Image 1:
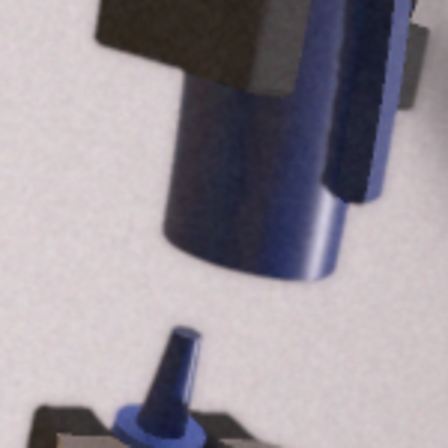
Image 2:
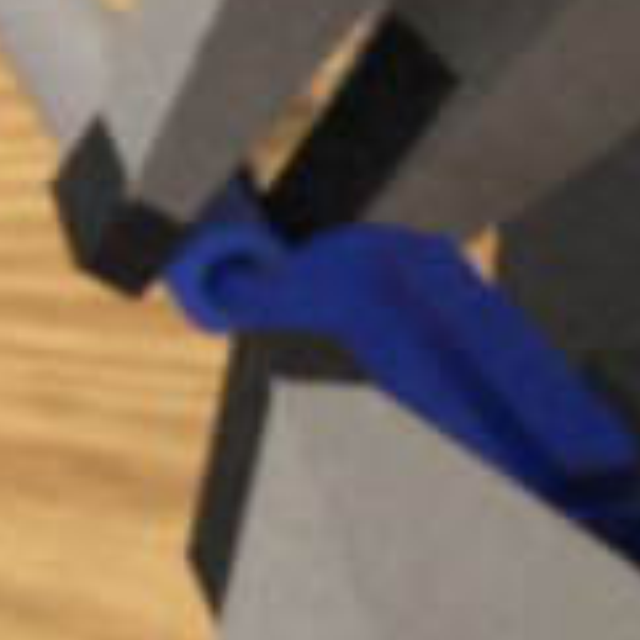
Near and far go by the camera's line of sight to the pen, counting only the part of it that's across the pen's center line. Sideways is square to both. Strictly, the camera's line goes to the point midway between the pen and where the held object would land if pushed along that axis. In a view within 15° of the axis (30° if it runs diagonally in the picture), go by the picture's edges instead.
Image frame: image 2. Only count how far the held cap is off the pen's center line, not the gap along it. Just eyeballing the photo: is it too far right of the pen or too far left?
It's too far right.
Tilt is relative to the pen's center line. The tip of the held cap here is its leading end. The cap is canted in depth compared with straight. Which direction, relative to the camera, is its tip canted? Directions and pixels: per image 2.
Toward the camera
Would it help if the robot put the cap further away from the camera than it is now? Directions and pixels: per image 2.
Yes
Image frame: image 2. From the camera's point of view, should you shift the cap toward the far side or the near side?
The far side
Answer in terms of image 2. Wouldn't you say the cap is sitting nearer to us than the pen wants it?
Yes
